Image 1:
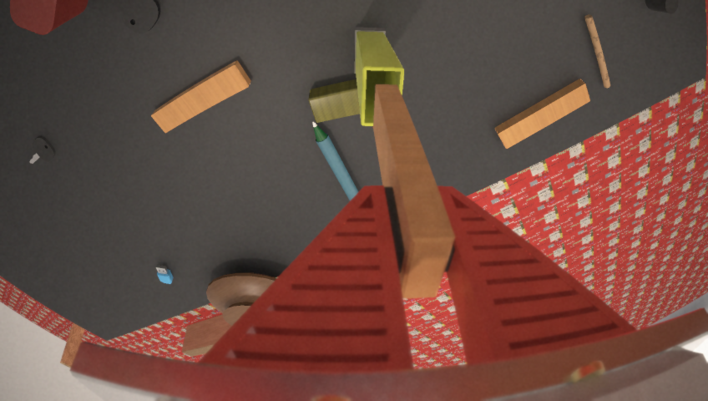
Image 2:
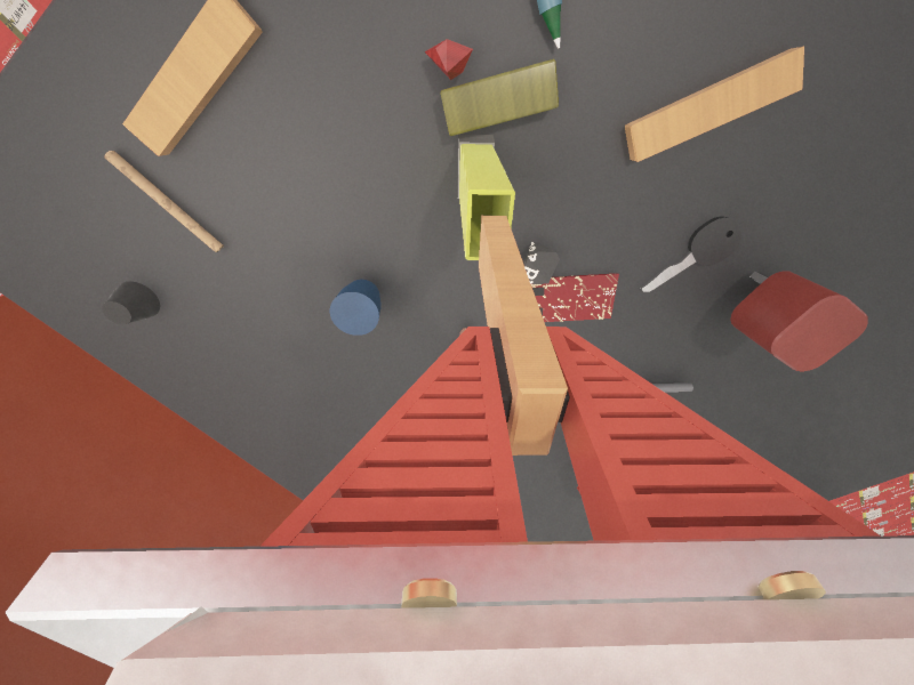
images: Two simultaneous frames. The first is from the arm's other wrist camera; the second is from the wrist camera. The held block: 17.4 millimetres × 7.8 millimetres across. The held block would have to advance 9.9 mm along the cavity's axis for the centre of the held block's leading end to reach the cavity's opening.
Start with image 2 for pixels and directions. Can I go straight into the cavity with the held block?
Yes. It's lined up and straight, so guide it straight in.
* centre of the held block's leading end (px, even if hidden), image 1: x=384, y=106
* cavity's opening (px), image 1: x=382, y=97
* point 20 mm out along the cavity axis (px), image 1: x=387, y=119
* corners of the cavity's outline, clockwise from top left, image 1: x=366, y=70, x=400, y=71, x=396, y=123, x=364, y=123
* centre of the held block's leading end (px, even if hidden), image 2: x=491, y=240
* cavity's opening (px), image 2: x=489, y=227
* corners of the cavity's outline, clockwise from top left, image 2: x=472, y=194, x=511, y=194, x=504, y=257, x=469, y=257
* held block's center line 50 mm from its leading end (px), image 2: x=512, y=330
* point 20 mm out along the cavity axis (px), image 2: x=495, y=252
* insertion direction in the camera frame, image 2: [-0.03, -0.62, 0.78]
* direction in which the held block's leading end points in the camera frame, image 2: [-0.02, -0.62, 0.78]
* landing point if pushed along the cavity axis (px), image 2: x=488, y=229
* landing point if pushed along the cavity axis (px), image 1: x=382, y=96
